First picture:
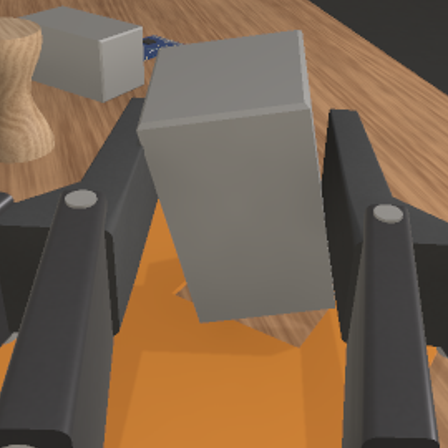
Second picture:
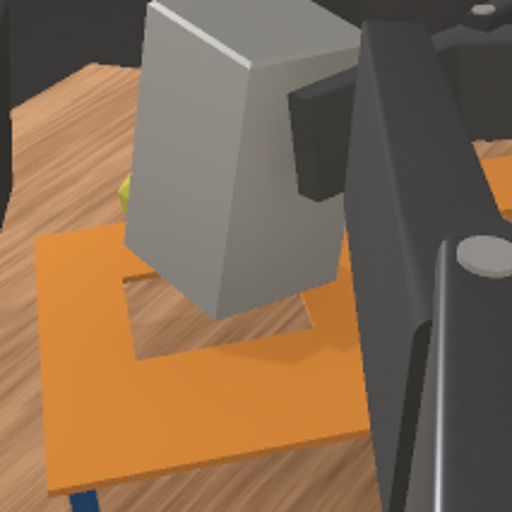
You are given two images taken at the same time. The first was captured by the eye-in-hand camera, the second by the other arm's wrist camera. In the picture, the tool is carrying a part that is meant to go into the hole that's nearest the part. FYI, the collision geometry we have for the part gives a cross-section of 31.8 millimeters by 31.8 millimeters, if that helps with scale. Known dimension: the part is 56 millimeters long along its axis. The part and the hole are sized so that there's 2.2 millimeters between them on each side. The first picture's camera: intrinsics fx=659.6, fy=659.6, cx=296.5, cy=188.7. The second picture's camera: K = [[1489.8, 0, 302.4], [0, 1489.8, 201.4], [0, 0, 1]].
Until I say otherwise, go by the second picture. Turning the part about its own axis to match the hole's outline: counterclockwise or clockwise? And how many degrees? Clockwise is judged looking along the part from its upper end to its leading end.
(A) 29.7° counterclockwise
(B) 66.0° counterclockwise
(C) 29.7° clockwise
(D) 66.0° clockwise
C
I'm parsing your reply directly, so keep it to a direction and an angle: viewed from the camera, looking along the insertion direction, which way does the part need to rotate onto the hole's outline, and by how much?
clockwise 29.7°
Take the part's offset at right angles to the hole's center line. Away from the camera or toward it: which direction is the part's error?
Away from the camera.
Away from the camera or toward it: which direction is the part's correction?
Toward the camera.
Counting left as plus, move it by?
4.1 mm
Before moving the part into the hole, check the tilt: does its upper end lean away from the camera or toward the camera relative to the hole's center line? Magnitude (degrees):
Toward, 5.2°
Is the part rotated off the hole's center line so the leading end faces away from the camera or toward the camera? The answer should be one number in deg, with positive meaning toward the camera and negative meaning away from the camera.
-5.2
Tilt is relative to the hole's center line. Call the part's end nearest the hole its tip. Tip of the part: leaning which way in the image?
Left
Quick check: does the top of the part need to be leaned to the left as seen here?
Yes.
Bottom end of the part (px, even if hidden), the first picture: (267, 269)
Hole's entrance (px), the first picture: (269, 280)
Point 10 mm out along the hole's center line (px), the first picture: (271, 249)
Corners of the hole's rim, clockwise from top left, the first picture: (171, 293), (246, 227), (359, 268), (299, 348)
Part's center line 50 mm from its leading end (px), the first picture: (231, 98)
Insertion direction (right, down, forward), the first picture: [-0.08, 0.86, 0.50]
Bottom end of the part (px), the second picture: (229, 266)
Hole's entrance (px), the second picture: (214, 301)
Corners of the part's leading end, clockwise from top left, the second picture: (129, 249), (241, 217), (329, 282), (215, 321)
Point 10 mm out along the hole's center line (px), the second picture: (208, 259)
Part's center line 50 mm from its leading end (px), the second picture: (259, 47)
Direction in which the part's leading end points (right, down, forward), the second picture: [-0.14, 0.86, 0.48]
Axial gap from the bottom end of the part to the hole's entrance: 0.69 cm
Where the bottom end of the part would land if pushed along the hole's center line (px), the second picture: (233, 295)
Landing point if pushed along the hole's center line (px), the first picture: (266, 290)
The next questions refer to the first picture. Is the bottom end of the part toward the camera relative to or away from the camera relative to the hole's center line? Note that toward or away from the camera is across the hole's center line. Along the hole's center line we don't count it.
Toward
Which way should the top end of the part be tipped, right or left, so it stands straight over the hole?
It should be tipped right.
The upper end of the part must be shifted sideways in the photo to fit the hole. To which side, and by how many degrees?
Right, 11.3°
